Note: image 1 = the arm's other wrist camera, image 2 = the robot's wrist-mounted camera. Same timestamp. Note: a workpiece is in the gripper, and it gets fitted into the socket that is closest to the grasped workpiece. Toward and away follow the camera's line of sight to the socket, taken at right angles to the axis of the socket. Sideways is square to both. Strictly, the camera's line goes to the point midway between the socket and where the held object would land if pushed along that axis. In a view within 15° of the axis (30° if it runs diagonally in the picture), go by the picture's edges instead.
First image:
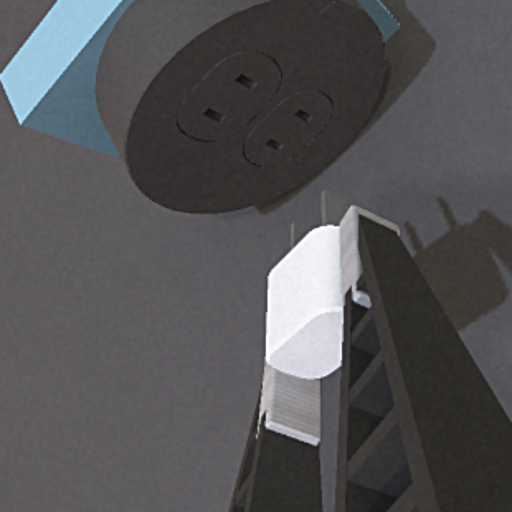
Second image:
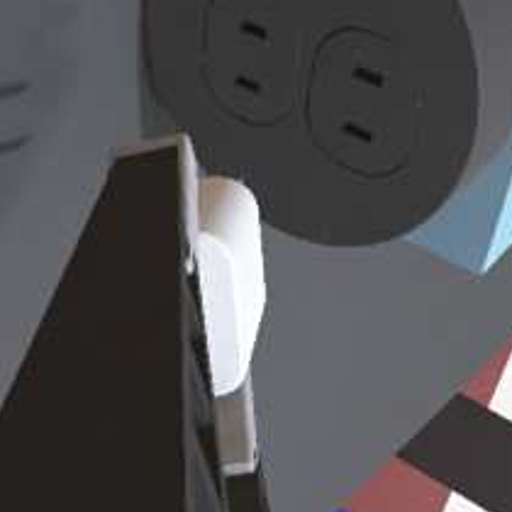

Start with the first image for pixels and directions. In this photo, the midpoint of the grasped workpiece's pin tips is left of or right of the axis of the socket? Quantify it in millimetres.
right, 4 mm
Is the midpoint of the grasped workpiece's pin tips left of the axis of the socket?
no
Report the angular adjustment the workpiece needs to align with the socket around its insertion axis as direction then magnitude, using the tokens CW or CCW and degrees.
CW 15.4
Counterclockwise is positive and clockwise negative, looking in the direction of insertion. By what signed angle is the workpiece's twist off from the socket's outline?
+15.4°
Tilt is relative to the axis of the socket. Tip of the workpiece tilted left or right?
Right
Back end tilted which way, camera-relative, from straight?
Toward the camera.
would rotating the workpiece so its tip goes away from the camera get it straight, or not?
no
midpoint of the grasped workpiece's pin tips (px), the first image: (318, 211)
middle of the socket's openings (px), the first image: (230, 99)
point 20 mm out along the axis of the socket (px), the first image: (264, 153)
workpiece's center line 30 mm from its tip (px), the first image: (320, 313)
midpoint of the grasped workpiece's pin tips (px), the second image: (227, 213)
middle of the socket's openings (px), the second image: (361, 104)
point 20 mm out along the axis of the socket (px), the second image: (305, 143)
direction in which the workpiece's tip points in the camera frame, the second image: [0.19, -0.40, 0.90]
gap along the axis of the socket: 43 mm
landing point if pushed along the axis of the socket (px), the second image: (357, 120)
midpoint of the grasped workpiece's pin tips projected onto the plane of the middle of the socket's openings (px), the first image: (240, 89)
